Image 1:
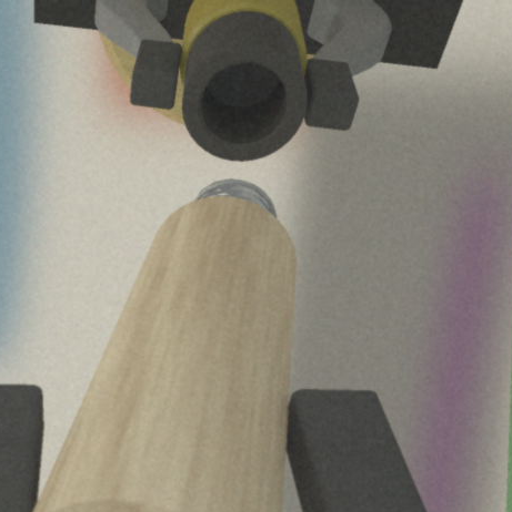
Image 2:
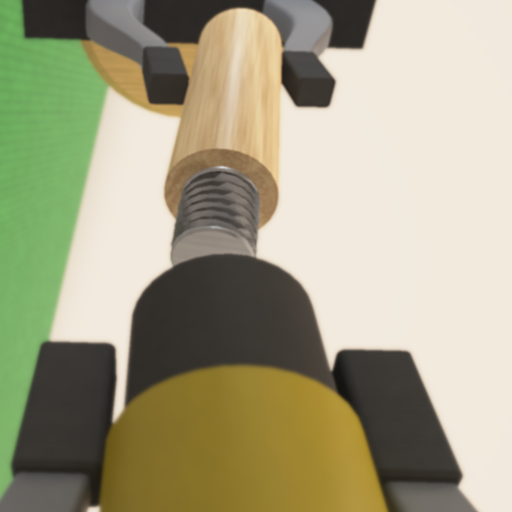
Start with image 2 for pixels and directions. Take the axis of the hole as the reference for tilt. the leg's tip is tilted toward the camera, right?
no
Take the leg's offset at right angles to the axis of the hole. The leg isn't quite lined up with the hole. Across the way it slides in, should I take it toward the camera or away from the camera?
toward
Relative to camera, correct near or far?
Near
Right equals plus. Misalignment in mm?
-0.7 mm
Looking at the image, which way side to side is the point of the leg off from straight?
Left
